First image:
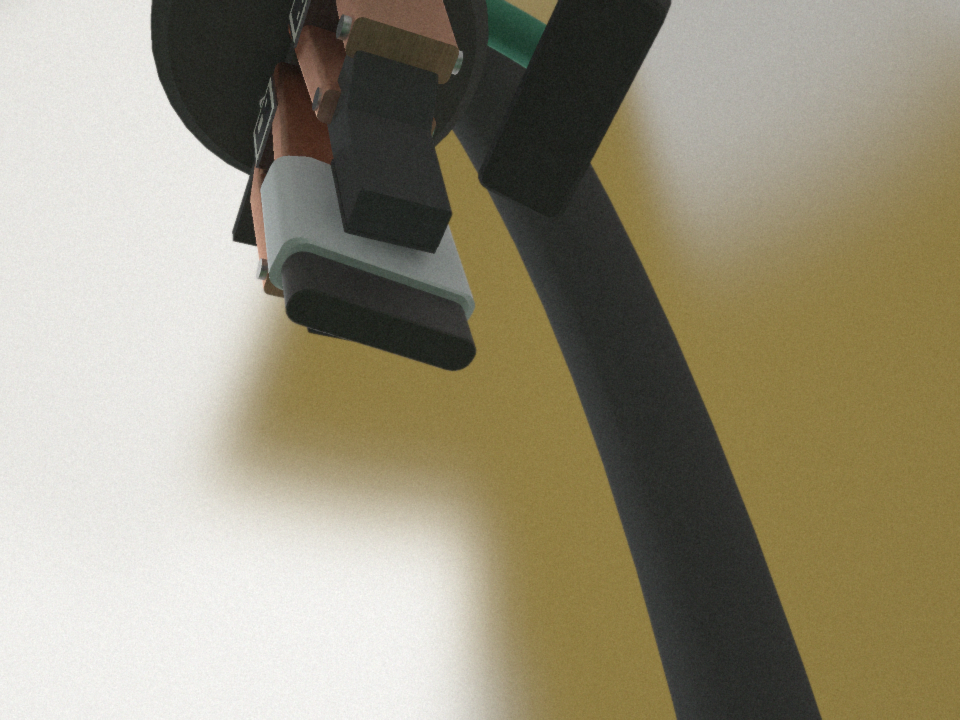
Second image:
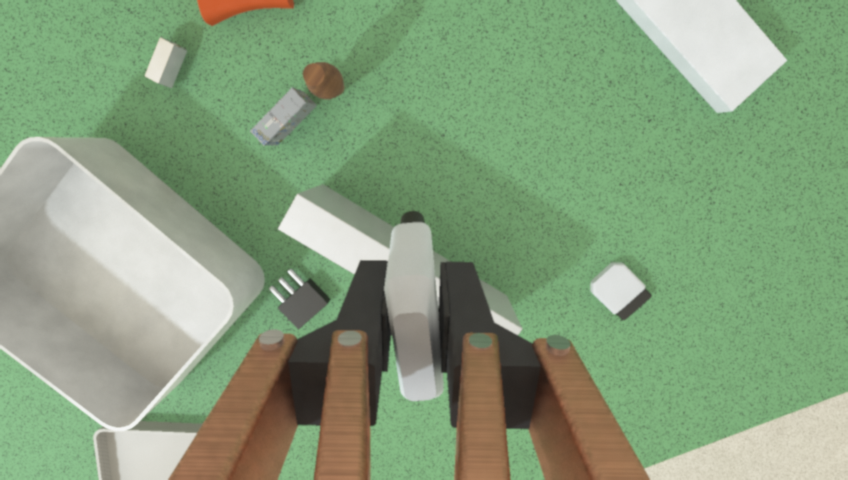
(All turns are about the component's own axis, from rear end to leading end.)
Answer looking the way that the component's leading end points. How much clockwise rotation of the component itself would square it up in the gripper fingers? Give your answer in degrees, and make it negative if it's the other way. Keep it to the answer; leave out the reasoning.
7
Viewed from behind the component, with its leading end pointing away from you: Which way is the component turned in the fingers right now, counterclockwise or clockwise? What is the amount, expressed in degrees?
7° counterclockwise
